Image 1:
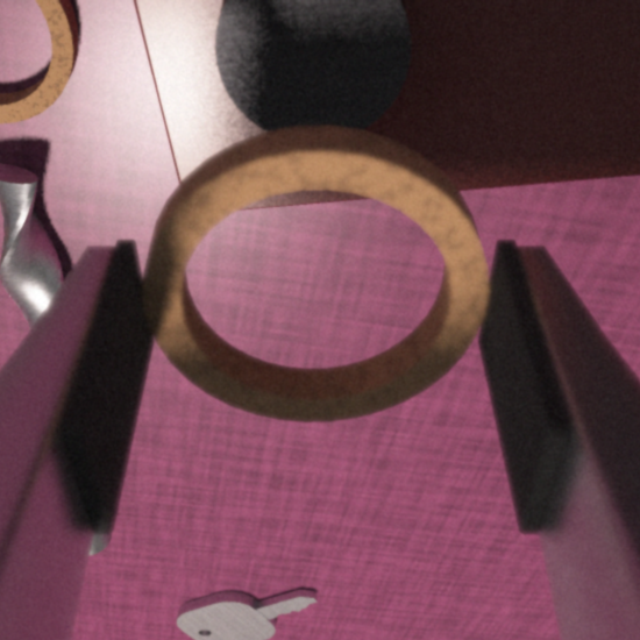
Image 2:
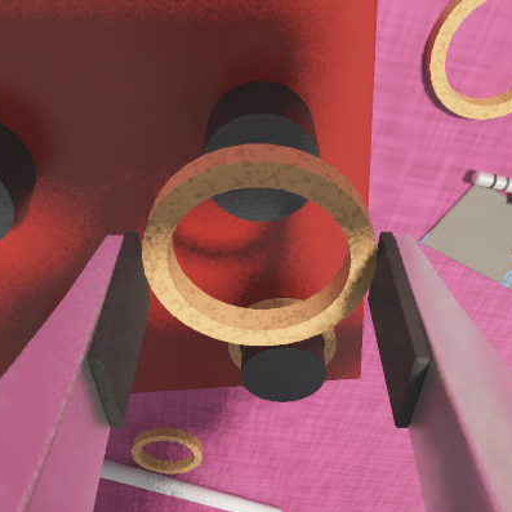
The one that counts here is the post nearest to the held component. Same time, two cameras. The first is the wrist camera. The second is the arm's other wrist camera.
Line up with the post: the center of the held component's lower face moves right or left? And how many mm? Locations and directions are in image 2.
right, 0.2 mm

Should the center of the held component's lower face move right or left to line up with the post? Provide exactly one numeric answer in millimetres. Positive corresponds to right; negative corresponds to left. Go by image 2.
0.2

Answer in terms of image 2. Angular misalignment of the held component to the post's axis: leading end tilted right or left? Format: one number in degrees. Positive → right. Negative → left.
1

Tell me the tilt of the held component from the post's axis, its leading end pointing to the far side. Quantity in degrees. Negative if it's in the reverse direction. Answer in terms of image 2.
0

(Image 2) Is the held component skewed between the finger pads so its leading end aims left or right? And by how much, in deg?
right, 1°

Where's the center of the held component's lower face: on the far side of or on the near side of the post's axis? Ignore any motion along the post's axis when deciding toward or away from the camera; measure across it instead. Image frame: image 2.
near side

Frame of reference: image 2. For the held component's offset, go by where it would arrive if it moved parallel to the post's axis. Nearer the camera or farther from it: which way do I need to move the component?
Farther from it.

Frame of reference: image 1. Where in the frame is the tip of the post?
[313, 54]

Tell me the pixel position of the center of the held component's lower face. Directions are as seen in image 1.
[315, 275]

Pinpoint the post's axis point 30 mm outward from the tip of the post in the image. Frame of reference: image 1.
[312, 199]

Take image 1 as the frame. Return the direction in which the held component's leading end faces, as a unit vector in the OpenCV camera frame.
[-0.02, -0.68, 0.73]

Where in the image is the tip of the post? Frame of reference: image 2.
[261, 171]

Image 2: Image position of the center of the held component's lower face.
[259, 246]

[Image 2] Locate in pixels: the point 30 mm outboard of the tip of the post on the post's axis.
[261, 276]

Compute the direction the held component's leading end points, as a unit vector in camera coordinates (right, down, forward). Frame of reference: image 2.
[0.02, -0.69, 0.72]

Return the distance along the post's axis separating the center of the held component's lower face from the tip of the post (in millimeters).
31.9 mm

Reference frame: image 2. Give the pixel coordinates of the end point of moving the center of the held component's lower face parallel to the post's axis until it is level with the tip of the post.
[259, 137]

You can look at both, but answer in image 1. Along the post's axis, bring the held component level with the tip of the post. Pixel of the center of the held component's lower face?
[315, 110]

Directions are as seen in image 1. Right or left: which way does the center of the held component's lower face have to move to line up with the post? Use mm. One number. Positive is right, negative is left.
-0.3

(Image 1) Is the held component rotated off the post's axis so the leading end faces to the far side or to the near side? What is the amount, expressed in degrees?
0°

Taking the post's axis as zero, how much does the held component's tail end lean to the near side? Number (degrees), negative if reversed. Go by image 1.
0
